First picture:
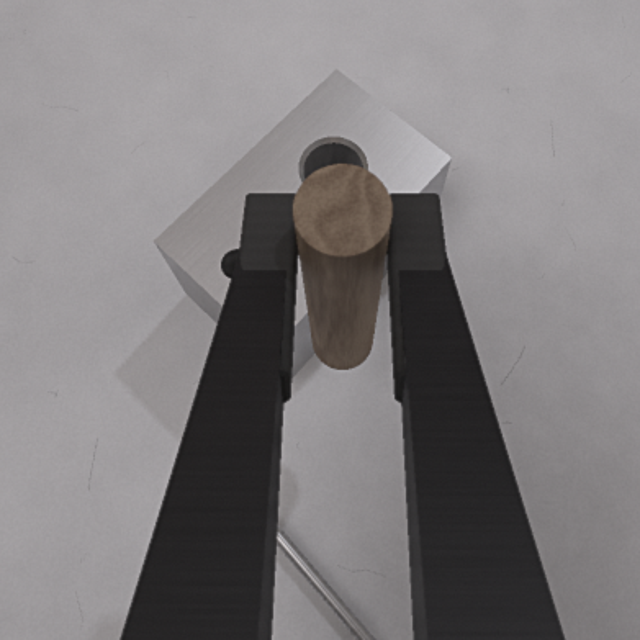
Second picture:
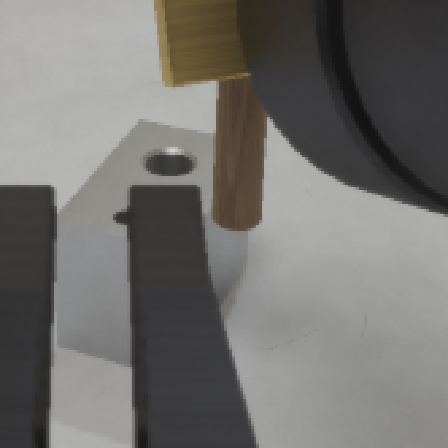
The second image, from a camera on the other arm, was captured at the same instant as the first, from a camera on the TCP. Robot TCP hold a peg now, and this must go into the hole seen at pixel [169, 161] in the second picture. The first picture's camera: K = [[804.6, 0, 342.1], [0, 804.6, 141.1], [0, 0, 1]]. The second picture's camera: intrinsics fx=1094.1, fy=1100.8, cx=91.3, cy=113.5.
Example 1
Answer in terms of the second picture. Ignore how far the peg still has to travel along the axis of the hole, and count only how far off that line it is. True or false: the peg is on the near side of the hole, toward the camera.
True
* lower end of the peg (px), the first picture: (342, 338)
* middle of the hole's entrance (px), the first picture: (333, 167)
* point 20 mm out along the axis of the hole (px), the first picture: (332, 130)
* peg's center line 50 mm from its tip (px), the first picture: (342, 268)
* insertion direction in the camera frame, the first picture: [0.00, 0.45, 0.89]
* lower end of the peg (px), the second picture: (236, 217)
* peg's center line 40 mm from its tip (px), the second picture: (243, 85)
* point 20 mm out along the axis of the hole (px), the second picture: (170, 104)
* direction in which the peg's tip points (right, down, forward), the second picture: [0.02, 0.88, 0.47]
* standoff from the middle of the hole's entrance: 6.8 mm
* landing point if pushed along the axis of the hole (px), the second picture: (235, 237)
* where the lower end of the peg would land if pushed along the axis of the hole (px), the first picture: (342, 345)
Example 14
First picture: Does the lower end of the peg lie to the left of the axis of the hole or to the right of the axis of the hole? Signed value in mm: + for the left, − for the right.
-1.5
